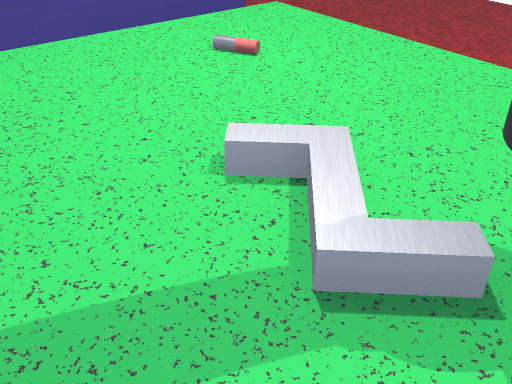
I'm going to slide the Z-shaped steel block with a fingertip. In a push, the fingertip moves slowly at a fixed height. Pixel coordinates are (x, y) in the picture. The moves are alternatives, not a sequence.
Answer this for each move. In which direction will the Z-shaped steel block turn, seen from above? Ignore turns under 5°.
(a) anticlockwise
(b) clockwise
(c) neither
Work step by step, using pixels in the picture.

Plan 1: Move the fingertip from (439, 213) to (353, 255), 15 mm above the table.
Center of mass: (333, 195)
Looking along the push, its line passes 47 mm left of the center of mass.
Pushing on the left turns it clockwise.
Answer: b

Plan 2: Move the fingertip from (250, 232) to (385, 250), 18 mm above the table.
Center of mass: (333, 195)
Looking along the push, its line passes 51 mm right of the center of mass.
Pushing on the right turns it counterclockwise.
Answer: a
